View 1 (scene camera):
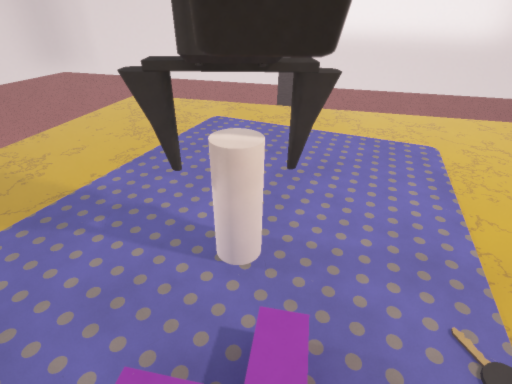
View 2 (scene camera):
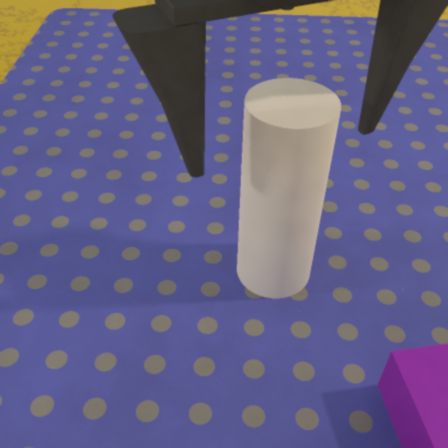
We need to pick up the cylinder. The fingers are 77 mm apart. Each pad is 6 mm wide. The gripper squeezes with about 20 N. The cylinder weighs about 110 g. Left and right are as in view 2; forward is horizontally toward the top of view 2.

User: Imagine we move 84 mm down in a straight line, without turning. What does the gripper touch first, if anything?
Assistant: The cylinder
